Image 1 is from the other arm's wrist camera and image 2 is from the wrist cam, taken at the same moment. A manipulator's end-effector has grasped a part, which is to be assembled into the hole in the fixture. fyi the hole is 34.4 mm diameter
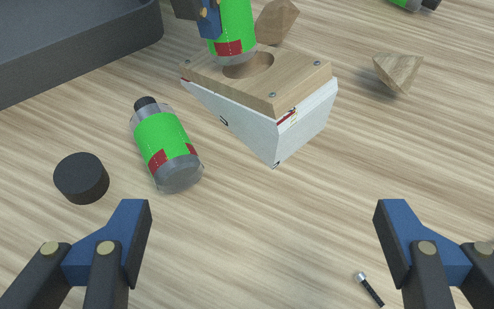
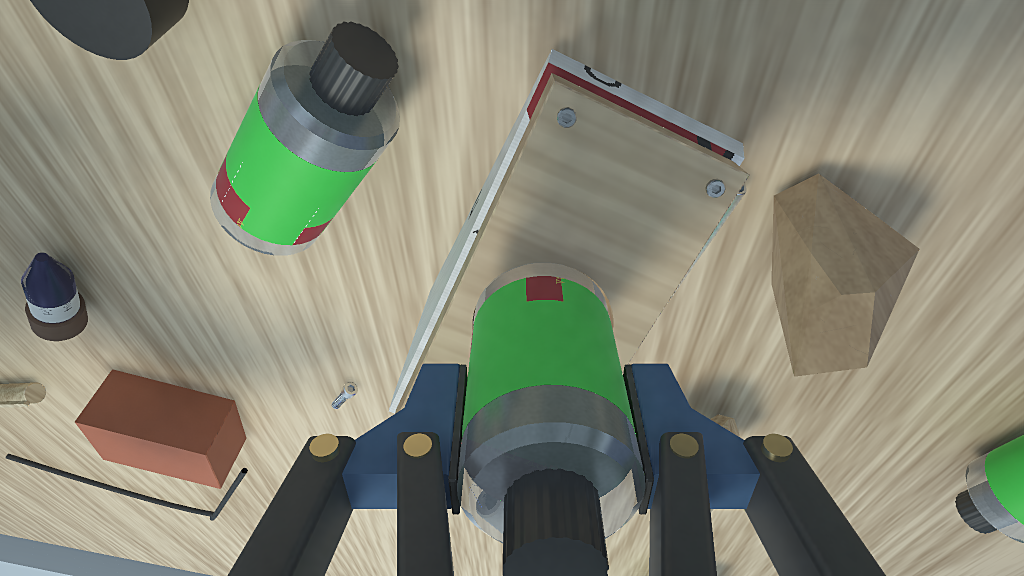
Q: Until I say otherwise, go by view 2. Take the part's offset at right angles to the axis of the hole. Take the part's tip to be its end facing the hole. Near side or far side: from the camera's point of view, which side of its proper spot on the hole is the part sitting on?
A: Near side
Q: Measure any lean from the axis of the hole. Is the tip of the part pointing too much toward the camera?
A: Yes
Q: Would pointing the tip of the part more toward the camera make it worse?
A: Yes
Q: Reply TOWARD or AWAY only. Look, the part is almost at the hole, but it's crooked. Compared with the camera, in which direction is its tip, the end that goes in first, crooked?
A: TOWARD
